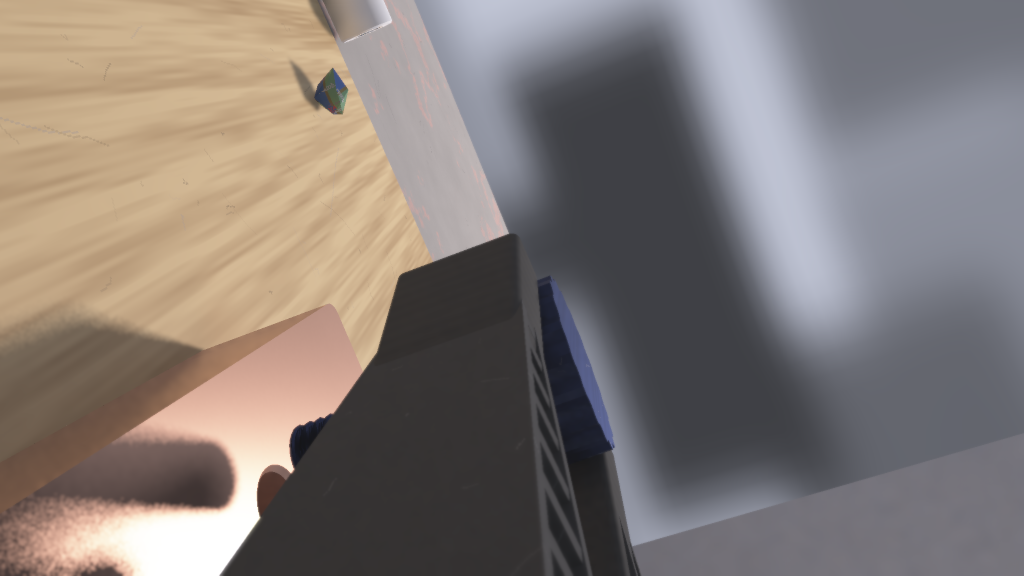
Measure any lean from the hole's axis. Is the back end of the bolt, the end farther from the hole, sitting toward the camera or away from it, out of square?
Away from it

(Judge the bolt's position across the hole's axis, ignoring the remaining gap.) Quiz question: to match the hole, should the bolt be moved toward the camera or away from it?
Away from it

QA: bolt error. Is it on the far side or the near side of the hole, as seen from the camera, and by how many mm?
Near side, 5.1 mm

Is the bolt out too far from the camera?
No

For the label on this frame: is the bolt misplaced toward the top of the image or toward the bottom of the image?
Top

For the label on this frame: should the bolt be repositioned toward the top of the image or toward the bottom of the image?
Bottom
